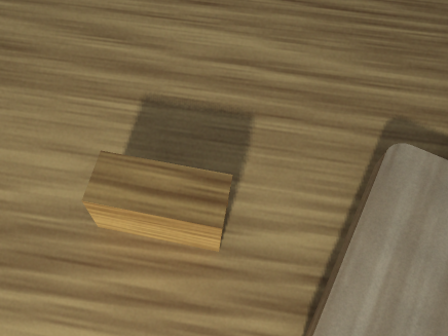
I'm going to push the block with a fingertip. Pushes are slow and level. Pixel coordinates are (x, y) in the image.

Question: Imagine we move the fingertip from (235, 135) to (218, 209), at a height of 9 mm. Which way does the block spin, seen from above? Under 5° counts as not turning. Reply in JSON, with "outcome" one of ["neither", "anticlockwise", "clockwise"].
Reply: {"outcome": "clockwise"}
